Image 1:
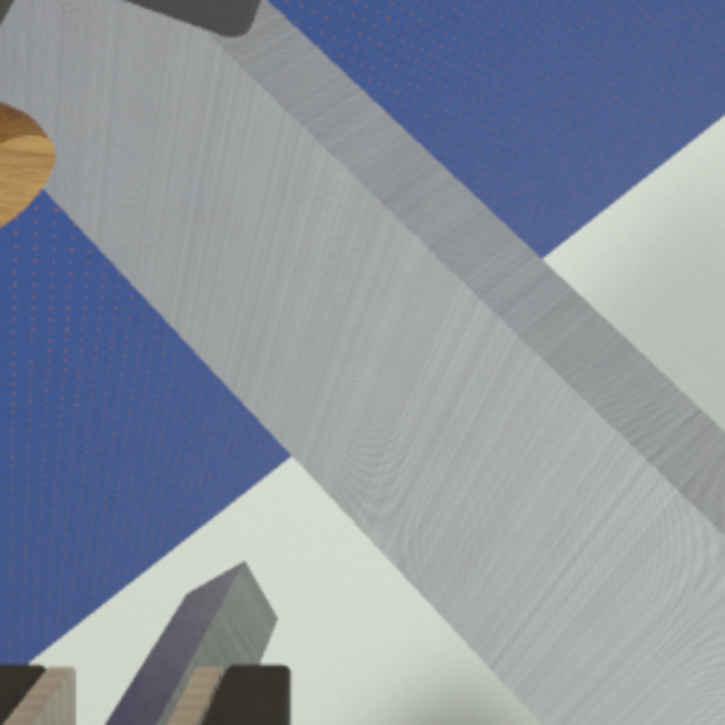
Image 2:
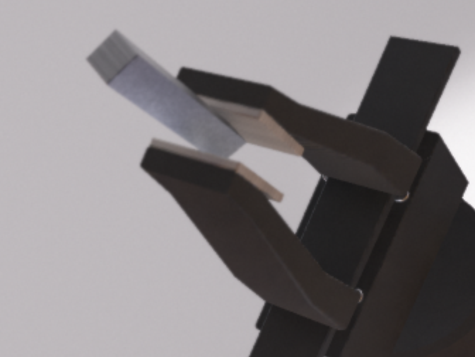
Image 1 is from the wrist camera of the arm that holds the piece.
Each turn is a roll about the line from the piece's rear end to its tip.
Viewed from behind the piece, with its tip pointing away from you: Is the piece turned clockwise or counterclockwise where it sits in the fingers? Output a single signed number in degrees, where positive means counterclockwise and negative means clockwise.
29.7

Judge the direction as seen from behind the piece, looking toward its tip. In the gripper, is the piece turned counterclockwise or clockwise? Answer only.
counterclockwise

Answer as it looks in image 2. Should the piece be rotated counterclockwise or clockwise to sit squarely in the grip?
counterclockwise

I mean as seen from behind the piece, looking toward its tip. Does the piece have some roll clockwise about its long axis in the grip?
no
